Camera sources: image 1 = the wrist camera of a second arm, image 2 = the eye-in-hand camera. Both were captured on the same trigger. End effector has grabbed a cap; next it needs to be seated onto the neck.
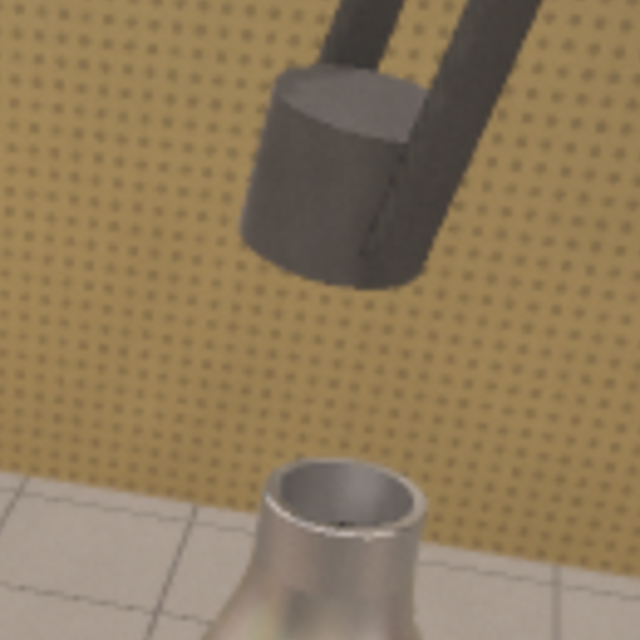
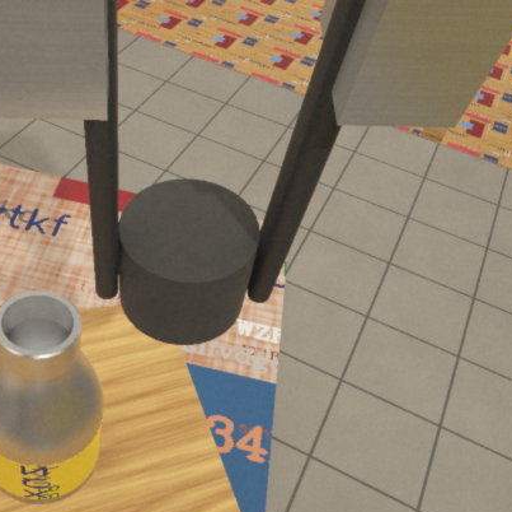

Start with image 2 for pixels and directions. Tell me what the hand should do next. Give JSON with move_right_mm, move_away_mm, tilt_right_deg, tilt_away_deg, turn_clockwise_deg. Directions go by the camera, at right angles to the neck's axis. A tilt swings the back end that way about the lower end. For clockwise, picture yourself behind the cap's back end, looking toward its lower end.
{"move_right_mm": -33.1, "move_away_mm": 6.2, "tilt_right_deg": 5, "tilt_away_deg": 5, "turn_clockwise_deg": 0}

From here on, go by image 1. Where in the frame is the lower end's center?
(330, 246)

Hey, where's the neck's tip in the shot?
(345, 493)

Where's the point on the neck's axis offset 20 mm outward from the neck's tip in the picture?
(370, 355)

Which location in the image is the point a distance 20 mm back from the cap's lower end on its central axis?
(370, 110)

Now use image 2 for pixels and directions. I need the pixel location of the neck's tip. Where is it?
(37, 321)

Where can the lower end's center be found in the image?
(180, 294)

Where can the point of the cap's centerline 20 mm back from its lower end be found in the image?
(188, 231)

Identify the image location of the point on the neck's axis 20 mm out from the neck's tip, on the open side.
(36, 265)

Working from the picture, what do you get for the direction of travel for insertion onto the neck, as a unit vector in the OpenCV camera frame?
[-0.09, 0.62, 0.78]

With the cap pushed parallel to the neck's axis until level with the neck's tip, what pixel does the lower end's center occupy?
(166, 354)

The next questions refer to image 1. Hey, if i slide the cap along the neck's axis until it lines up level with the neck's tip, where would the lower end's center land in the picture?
(307, 386)

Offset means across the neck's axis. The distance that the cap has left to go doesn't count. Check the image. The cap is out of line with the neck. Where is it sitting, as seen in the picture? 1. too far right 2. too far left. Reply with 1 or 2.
2
